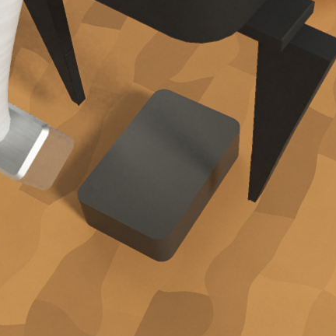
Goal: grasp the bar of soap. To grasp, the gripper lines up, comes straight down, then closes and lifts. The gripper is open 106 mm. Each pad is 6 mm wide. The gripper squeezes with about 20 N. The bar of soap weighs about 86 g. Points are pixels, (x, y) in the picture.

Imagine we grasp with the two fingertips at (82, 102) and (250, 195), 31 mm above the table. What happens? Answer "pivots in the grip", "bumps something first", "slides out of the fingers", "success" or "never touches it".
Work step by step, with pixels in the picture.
Way in: clear.
Between the pads: nothing. They close 7 mm short of it.
Answer: never touches it
